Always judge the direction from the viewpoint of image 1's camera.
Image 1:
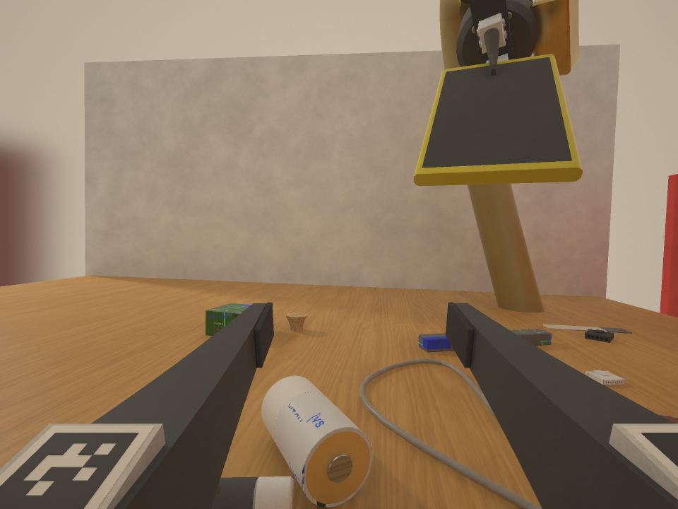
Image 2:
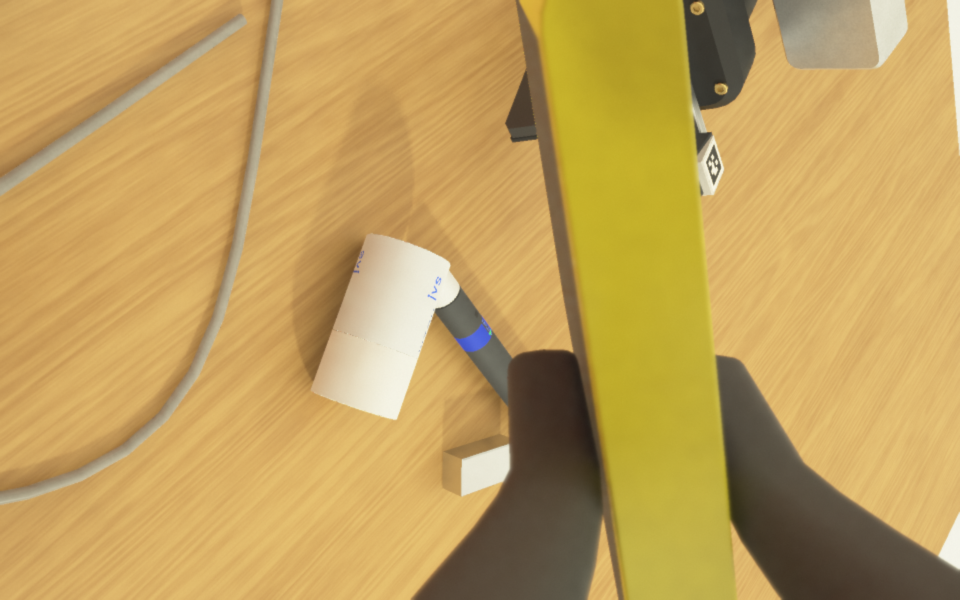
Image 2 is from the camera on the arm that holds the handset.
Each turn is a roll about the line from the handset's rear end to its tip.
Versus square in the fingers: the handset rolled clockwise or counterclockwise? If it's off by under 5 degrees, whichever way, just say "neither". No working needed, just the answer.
clockwise
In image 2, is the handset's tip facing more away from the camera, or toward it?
away
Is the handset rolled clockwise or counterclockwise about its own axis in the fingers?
clockwise
